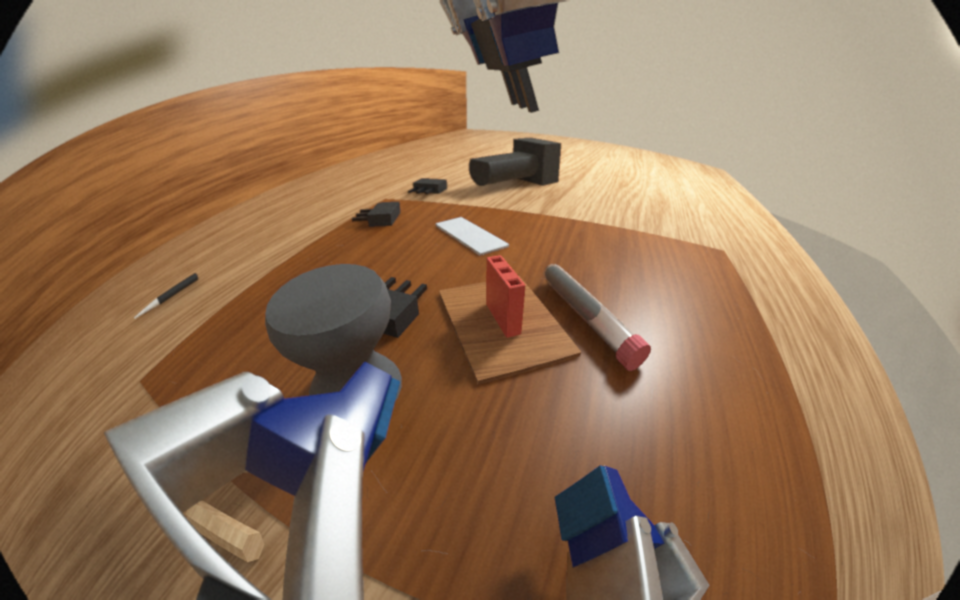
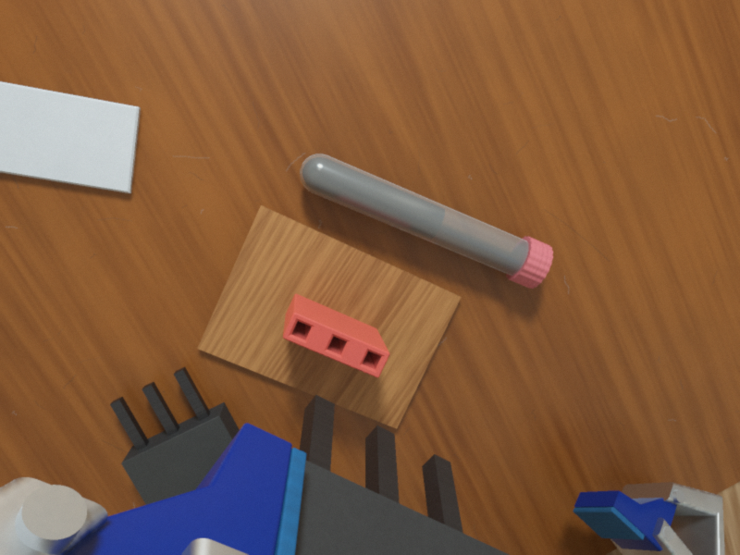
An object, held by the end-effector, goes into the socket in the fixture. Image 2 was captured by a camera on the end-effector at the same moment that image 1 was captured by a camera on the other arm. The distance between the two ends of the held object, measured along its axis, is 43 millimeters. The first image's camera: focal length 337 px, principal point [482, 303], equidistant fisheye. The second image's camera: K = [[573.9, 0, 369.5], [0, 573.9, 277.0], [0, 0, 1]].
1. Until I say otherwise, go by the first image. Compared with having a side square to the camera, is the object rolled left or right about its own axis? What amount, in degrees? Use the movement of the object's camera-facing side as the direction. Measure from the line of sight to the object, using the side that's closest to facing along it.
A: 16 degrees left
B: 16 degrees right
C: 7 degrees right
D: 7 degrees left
B

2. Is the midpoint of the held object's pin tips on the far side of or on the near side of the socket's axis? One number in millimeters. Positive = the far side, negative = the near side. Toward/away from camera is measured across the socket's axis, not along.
4

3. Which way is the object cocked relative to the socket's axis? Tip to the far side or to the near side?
Far side

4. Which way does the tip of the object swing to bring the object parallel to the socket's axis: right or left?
Left

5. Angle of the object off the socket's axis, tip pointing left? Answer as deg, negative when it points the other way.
-17

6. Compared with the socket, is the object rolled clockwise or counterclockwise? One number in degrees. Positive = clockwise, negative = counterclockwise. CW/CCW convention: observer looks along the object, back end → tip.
7

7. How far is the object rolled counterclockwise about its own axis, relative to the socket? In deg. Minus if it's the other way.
-7
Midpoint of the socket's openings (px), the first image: [504, 270]
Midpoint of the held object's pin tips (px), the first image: [524, 107]
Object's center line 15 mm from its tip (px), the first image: [514, 75]
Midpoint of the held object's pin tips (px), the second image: [379, 436]
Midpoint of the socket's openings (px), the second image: [337, 346]
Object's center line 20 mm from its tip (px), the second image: [383, 538]
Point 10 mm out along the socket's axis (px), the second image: [339, 355]
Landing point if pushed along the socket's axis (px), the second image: [344, 323]
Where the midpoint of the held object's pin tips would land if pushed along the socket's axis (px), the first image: [517, 267]
